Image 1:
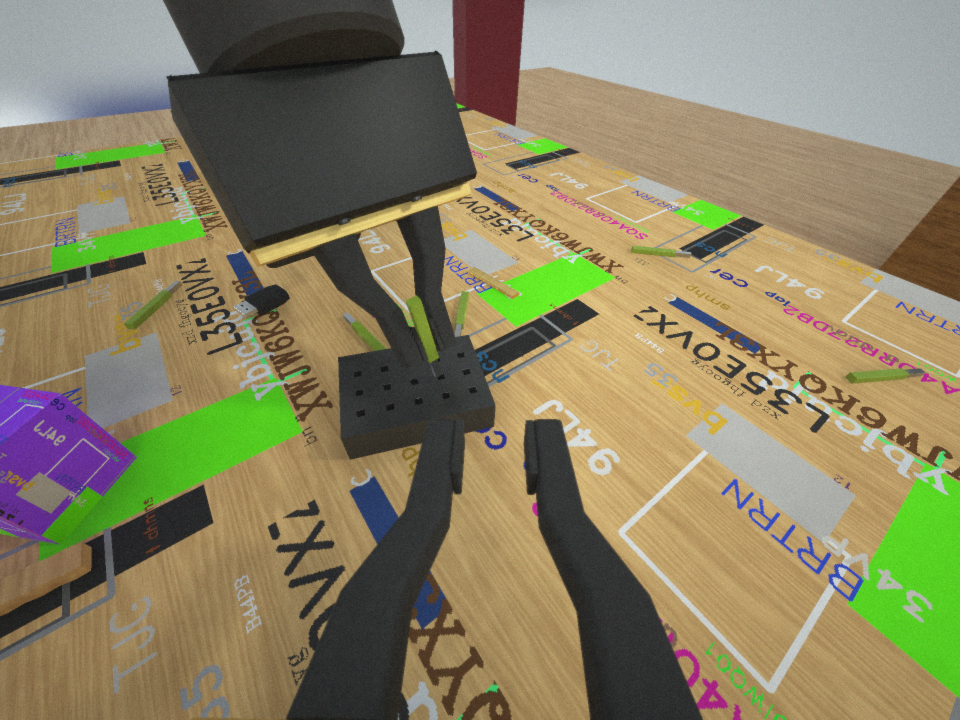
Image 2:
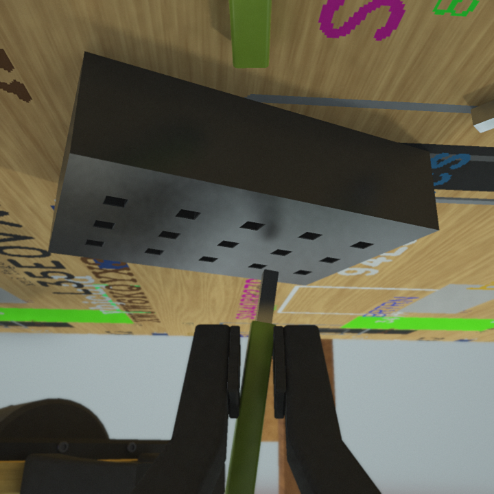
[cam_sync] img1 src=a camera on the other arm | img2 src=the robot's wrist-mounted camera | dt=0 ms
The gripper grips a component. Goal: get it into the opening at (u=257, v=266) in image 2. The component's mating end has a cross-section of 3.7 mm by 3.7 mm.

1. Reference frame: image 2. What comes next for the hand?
Swing the component's rear end 7.9 deg to the right and 3.9 deg further from the camera, pivoting on its leading end. Turn it 17.8 deg clockwise, as seen from its rear end. Shift the component 3.4 mm to the left and 11.0 mm further from the camera. Then push it straight in.
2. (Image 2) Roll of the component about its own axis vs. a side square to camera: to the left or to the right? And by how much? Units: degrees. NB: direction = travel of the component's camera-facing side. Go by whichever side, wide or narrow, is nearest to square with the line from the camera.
Unclear from this view: probably between 5.0 deg left and 28.0 deg right. A closer look or another angle would help.
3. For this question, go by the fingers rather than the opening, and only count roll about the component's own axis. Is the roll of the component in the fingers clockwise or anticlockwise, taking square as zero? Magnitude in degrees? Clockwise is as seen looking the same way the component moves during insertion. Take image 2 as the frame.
Unclear from this view: probably between 32.0 deg clockwise and 0.0 deg. I'd look again from closer, or from another side.
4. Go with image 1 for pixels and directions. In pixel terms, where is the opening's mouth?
(446, 395)
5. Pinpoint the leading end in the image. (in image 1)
(437, 374)
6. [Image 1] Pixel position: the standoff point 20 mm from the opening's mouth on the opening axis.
(444, 369)
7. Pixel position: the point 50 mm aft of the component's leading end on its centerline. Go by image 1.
(413, 302)
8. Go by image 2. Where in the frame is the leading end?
(270, 272)
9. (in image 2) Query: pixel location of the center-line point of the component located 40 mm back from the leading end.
(246, 443)
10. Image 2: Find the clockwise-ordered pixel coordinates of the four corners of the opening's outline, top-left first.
(248, 267), (254, 263), (267, 265), (260, 268)
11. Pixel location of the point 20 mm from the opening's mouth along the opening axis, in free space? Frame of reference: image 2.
(257, 339)
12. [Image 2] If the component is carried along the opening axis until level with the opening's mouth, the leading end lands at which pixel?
(270, 254)
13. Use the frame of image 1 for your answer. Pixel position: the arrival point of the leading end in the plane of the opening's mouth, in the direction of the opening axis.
(438, 380)
